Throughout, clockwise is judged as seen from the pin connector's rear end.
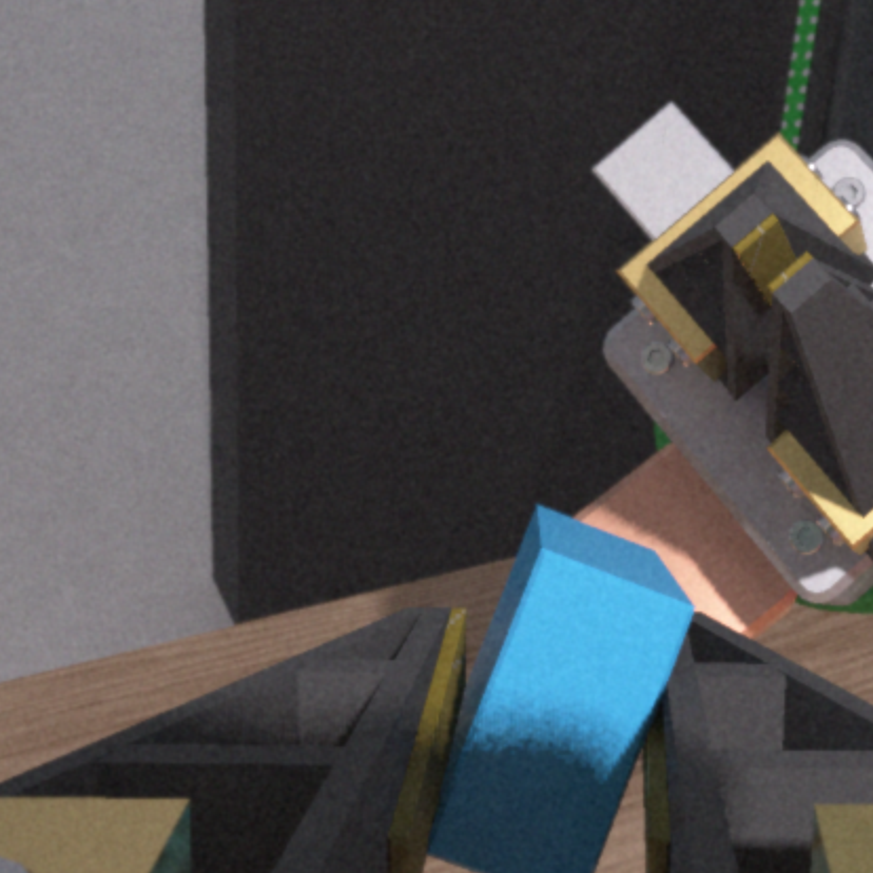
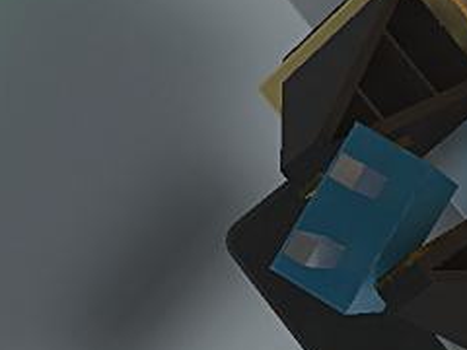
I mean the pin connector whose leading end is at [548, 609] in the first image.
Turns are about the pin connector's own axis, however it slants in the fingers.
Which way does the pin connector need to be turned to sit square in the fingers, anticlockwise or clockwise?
Anticlockwise
